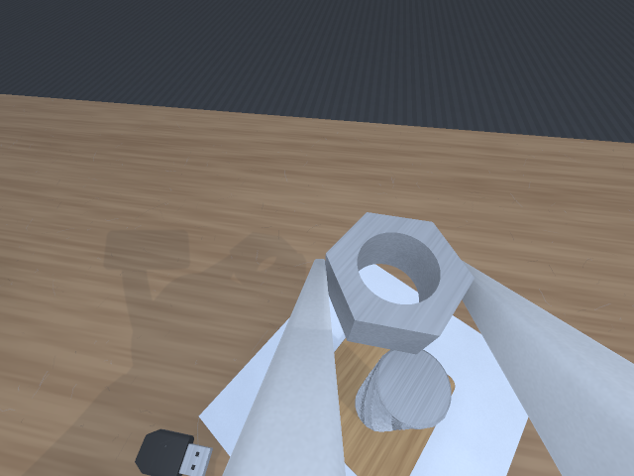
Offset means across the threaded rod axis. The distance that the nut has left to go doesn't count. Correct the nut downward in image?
Yes

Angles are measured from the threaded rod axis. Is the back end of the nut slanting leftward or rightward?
It slants rightward.

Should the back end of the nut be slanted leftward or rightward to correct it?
It should be slanted leftward.

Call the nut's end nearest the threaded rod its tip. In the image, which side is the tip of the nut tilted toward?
Left

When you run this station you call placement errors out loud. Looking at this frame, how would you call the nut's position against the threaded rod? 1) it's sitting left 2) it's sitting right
1

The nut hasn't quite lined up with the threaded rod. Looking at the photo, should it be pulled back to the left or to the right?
It should be pulled back to the right.

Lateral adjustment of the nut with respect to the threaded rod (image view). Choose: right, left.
Right
